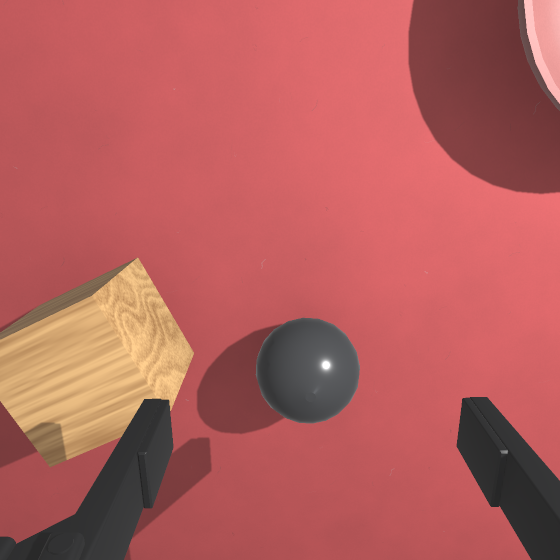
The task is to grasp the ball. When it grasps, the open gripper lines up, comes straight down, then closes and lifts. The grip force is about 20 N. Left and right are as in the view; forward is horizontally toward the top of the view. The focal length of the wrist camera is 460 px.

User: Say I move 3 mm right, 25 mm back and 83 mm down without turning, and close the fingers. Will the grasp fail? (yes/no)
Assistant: no

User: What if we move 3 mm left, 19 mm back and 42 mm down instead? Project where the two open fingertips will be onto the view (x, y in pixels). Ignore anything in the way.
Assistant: (190, 402) and (408, 401)

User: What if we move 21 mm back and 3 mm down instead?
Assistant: (178, 473) and (448, 471)
